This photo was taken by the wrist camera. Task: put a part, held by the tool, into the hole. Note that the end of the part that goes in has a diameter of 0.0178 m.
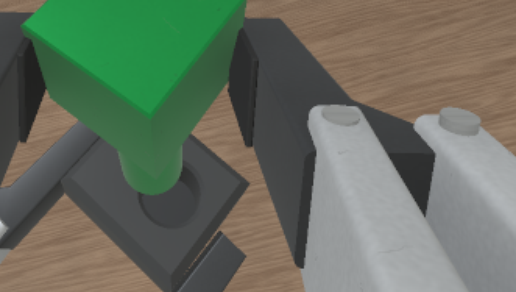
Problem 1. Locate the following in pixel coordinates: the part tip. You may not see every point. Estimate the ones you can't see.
(152, 165)
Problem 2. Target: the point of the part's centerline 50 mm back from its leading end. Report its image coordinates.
(143, 90)
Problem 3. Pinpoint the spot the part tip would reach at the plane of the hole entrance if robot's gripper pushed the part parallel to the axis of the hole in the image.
(151, 172)
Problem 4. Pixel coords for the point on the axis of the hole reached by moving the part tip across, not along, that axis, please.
(172, 185)
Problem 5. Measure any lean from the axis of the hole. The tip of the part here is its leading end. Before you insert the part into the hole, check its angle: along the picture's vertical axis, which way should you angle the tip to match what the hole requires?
Up
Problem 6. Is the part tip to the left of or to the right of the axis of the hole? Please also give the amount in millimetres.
left, 6.0 mm
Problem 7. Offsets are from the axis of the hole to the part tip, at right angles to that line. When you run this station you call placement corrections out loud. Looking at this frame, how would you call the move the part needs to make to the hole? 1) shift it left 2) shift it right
2
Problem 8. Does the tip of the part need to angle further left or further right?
Further left
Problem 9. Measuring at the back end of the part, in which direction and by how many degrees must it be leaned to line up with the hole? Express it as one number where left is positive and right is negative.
-4°
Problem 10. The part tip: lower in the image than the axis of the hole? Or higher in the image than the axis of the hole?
higher
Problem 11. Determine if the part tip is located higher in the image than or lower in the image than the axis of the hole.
higher
